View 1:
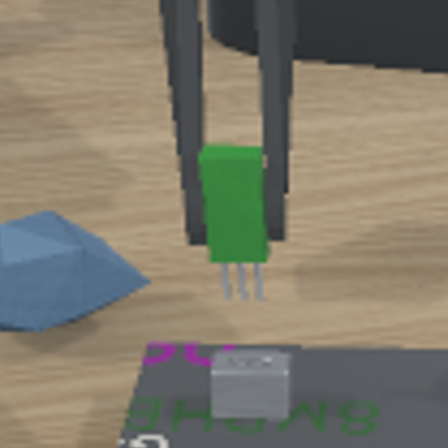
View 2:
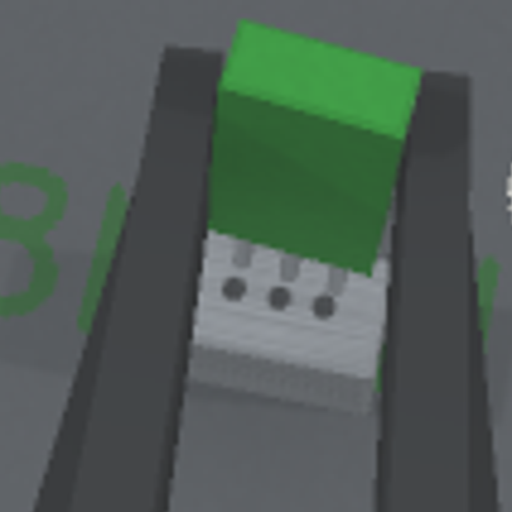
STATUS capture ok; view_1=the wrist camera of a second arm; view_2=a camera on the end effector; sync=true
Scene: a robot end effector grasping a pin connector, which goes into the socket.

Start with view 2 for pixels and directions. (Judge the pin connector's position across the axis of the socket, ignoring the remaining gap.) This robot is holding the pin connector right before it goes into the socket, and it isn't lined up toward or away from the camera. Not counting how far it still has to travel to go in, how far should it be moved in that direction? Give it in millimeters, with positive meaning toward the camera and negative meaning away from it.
-1.7 mm

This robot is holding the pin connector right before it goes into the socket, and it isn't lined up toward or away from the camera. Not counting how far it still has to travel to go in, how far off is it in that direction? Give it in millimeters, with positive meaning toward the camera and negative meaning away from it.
+1.7 mm

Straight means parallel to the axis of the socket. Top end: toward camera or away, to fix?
toward

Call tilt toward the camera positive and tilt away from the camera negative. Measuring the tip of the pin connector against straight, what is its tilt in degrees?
+3°

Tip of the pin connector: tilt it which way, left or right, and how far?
3° to the right

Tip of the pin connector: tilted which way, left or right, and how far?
3° to the left

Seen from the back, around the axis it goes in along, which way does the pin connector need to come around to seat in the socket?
Counterclockwise

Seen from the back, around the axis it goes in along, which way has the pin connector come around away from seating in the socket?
Clockwise

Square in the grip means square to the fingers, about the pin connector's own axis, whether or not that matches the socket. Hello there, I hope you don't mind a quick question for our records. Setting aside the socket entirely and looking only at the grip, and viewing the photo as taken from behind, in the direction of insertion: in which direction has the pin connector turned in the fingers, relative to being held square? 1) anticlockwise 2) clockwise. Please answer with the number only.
2

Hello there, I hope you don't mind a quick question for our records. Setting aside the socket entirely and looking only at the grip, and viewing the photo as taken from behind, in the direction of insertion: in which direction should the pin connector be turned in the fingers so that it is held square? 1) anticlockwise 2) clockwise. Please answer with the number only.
1
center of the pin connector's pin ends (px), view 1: (244, 298)
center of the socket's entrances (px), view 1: (250, 361)
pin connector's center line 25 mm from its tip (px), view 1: (230, 152)
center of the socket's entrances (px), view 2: (279, 296)
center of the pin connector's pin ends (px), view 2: (288, 273)
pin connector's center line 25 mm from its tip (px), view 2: (320, 79)
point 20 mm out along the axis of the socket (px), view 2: (278, 181)
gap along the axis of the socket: 10.1 mm
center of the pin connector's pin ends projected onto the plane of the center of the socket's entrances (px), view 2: (288, 327)
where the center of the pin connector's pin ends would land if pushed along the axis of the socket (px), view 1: (245, 356)

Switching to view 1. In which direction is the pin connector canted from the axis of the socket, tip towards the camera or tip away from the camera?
away

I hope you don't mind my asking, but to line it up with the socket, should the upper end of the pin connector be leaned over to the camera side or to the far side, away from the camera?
Far side

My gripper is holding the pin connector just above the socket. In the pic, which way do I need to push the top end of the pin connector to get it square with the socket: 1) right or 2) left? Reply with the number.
1

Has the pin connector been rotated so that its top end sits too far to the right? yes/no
no

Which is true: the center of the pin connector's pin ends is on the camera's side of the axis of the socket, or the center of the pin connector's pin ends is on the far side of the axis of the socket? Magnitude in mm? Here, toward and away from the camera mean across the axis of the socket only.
far side, 1.6 mm

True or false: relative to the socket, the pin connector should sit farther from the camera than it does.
False
